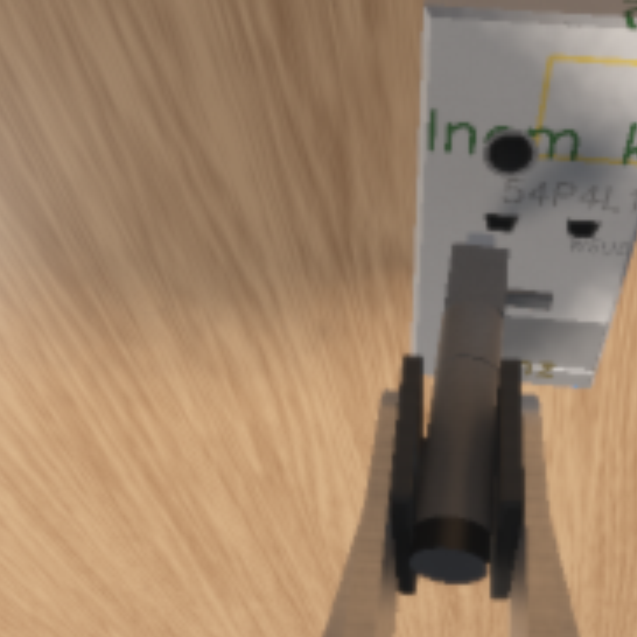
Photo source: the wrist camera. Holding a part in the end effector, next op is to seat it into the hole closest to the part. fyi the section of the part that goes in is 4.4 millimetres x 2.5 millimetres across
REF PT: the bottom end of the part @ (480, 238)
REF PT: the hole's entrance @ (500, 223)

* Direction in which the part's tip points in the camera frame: [0.13, -0.74, 0.66]
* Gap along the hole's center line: 0.0027 m
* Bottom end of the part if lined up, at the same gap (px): (500, 234)
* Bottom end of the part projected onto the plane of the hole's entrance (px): (481, 227)
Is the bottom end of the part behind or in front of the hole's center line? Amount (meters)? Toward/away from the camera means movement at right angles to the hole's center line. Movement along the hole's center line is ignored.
0.0009 m behind
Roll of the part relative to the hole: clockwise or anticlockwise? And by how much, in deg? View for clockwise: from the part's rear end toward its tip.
Unclear from this view: somewhere between 10° clockwise and 28° anticlockwise. I'd look again from closer, or from another side.
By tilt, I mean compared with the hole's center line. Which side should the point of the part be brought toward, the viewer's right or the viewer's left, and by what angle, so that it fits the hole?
The viewer's left, 2°
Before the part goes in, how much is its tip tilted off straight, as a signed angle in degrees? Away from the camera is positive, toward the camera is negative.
+2°
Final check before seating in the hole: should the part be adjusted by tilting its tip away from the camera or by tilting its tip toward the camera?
It should be adjusted by tilting its tip 2° toward the camera.
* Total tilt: 2°
